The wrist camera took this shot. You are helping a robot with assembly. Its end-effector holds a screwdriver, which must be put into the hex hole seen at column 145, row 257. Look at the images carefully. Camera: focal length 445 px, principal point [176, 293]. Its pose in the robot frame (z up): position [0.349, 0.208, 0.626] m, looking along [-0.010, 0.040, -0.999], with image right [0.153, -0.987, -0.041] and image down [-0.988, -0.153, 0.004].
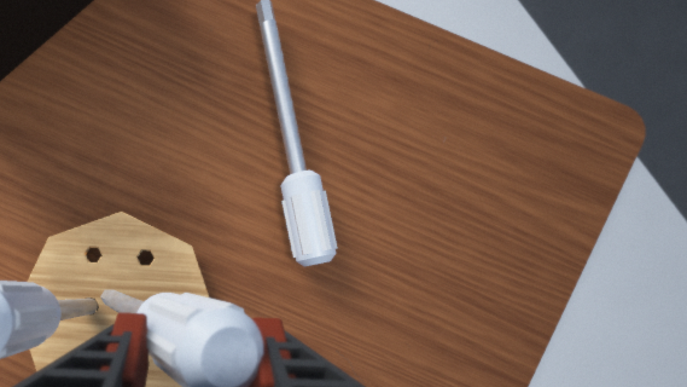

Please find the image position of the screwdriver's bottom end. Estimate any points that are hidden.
[108, 296]
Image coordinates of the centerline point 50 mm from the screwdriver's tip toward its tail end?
[136, 310]
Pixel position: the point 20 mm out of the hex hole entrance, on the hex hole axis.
[140, 254]
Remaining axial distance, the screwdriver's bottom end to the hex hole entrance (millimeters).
Hard to tell from nearly end-on: about 2 to 23 mm. A side view would settle it.
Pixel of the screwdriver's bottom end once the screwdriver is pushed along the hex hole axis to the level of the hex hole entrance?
[113, 296]
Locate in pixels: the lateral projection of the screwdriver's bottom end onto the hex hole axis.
[143, 256]
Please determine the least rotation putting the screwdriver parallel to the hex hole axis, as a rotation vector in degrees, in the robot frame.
[-22, 1, 0]
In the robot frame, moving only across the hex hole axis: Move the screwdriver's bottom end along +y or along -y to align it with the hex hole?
-y
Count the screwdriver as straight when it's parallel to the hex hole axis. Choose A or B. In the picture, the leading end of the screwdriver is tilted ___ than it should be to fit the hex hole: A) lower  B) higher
B
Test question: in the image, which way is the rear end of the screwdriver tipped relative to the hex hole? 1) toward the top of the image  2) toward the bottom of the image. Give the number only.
2
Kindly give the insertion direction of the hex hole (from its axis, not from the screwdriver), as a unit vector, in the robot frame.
[0.00, 0.00, -1.00]
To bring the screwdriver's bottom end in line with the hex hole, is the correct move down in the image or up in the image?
up
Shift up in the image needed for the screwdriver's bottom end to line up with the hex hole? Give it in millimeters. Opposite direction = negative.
17.7
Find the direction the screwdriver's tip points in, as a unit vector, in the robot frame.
[0.03, 0.37, -0.93]
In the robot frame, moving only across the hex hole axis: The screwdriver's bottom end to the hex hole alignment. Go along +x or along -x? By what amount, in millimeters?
+x, 19.8 mm
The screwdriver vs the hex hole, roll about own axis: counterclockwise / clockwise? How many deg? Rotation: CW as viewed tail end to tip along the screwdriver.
counterclockwise, 1.7 degrees
